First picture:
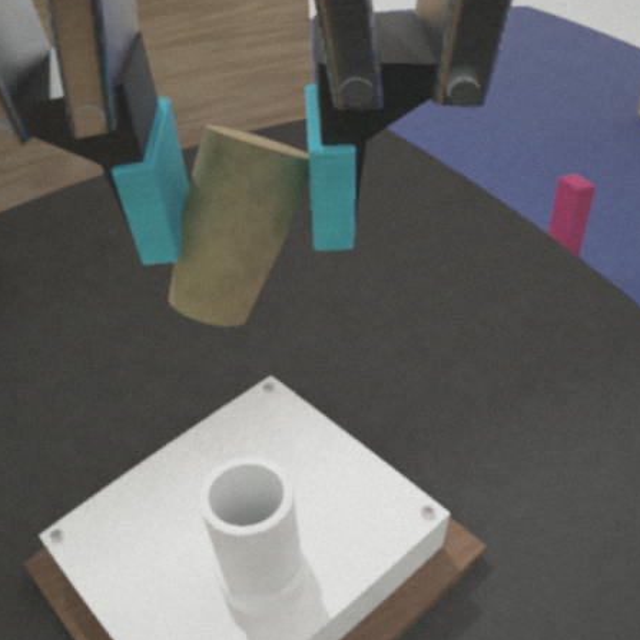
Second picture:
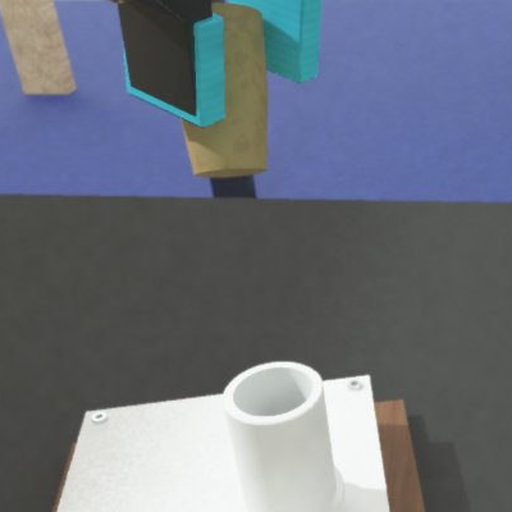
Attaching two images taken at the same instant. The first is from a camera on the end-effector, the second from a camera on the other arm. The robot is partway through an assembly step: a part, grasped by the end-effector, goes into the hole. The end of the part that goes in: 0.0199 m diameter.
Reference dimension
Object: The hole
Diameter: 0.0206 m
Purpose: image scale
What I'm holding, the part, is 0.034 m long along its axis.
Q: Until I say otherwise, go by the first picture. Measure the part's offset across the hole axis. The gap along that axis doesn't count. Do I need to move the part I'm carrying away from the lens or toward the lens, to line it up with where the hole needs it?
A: I need to move it toward the lens.

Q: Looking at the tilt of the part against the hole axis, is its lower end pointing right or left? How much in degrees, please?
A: 26° left

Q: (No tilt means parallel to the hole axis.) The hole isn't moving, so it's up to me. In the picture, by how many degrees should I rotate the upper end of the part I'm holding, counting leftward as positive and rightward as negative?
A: 26°

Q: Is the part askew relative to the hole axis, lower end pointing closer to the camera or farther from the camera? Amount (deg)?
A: 15° closer

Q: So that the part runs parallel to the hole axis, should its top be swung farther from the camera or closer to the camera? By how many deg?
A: 15° closer
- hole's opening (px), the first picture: (245, 494)
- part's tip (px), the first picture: (207, 308)
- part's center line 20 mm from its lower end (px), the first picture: (237, 213)
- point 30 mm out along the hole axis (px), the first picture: (229, 418)
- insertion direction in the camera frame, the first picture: [0.04, 0.60, 0.80]
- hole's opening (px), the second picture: (273, 390)
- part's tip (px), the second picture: (230, 172)
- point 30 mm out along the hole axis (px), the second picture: (255, 292)
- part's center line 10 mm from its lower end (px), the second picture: (226, 127)
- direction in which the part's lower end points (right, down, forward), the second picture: [0.10, 0.99, 0.04]
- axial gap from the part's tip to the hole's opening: 61.0 mm
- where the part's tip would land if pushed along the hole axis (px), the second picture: (269, 389)
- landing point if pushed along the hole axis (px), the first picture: (245, 490)

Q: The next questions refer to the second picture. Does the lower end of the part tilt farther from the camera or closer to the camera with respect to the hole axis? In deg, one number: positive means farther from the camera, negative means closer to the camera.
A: -29

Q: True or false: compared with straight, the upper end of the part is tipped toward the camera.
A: False
